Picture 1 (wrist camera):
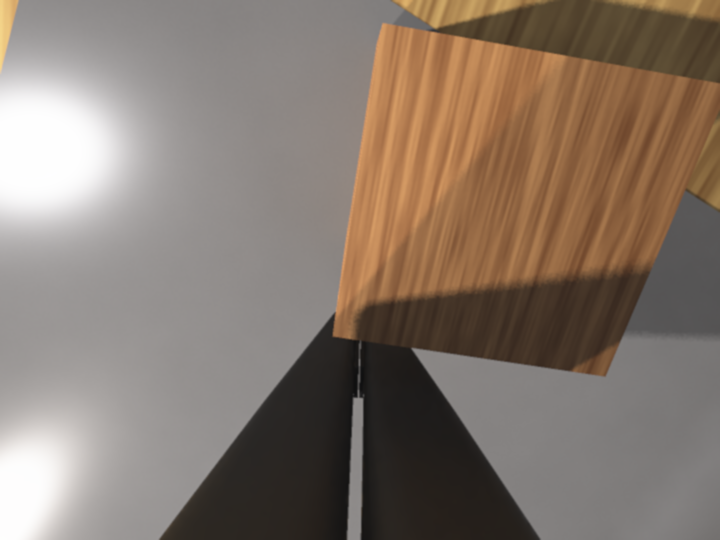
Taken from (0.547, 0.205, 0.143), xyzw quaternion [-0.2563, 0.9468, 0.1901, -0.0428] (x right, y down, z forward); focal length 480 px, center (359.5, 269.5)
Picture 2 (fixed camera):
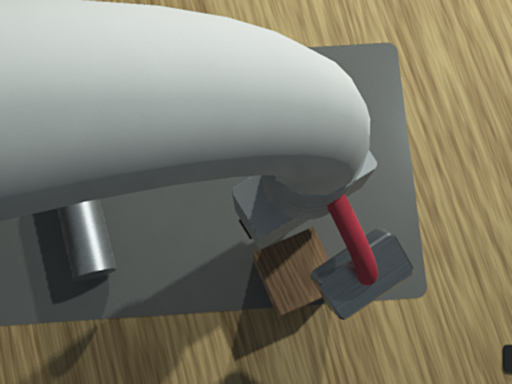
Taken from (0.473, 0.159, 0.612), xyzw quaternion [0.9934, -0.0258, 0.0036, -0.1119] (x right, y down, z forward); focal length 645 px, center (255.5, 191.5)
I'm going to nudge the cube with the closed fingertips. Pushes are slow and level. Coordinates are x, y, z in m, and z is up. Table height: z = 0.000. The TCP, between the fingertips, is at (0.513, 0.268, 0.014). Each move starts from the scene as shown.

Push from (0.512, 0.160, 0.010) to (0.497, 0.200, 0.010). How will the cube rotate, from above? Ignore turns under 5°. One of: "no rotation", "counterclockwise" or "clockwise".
clockwise

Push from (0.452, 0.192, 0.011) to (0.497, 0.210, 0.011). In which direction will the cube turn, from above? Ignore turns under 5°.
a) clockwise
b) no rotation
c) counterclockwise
b

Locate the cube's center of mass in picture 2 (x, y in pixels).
(295, 273)
